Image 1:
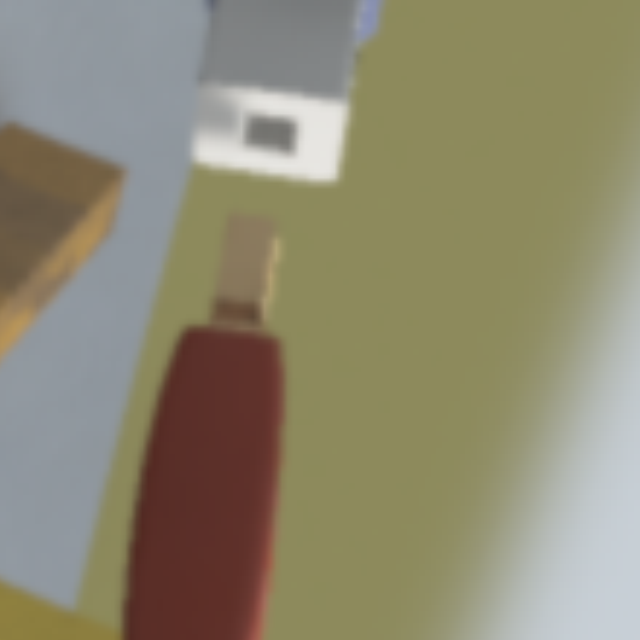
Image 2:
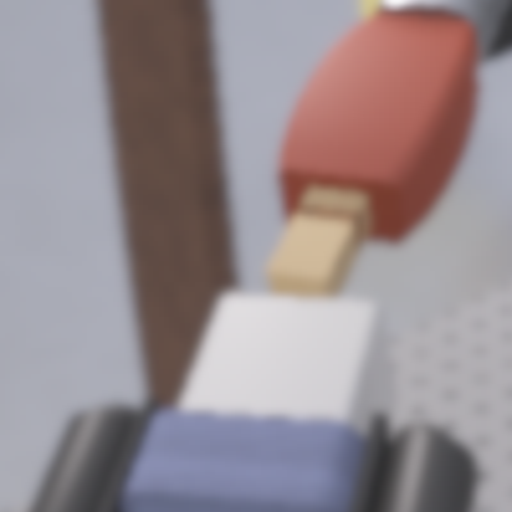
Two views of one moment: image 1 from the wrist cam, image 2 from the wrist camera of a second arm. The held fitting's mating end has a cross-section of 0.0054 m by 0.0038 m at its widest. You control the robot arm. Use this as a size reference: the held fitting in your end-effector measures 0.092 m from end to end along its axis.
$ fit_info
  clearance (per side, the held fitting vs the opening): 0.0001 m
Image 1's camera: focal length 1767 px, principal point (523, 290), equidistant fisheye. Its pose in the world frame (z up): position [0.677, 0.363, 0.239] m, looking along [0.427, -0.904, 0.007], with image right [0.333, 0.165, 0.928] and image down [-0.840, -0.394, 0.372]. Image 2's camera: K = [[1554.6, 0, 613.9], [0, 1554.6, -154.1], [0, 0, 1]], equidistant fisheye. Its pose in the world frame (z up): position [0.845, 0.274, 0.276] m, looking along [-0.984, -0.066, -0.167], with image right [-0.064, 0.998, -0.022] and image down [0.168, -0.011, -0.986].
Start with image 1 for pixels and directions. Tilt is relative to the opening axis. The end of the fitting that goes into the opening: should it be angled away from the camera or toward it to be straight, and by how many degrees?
Toward the camera, 7°

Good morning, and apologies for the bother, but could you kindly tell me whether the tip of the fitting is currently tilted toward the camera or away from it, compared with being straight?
Away

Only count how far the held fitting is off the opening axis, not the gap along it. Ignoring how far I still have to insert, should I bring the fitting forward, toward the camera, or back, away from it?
I should bring it forward.

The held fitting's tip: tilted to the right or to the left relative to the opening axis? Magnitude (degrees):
0 degrees
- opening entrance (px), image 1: (268, 134)
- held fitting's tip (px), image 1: (252, 233)
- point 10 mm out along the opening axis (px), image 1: (249, 250)
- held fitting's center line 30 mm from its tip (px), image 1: (197, 599)
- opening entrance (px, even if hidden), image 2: (311, 351)
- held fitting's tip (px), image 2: (298, 292)
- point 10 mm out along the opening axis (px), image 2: (335, 272)
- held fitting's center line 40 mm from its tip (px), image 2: (426, 41)
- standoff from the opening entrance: 7 mm
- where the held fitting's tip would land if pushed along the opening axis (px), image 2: (278, 350)
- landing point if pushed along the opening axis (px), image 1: (266, 150)

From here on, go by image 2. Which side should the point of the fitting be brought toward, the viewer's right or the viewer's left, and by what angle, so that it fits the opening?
The viewer's right, 6°

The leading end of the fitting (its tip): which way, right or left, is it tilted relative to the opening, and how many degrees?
Left, 6°
